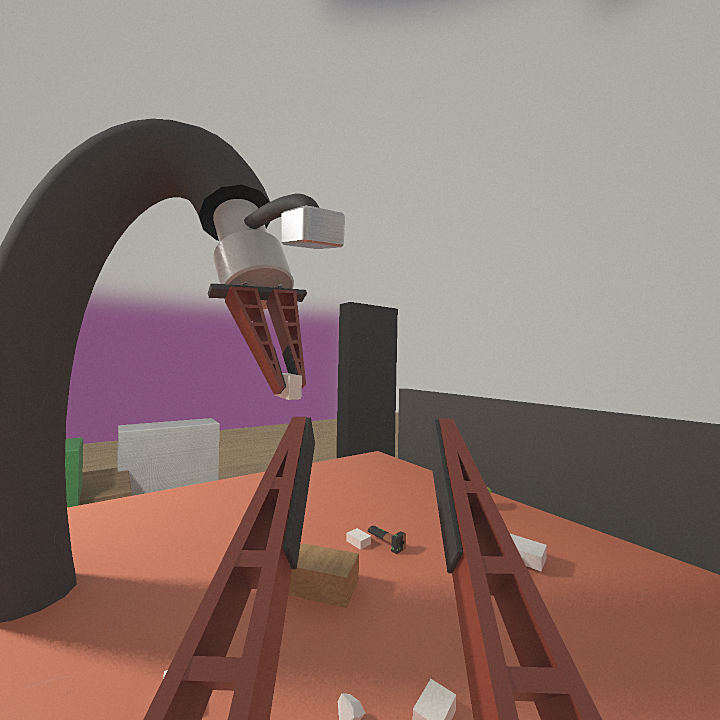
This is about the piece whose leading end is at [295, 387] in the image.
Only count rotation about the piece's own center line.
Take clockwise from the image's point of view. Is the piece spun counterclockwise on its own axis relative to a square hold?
No
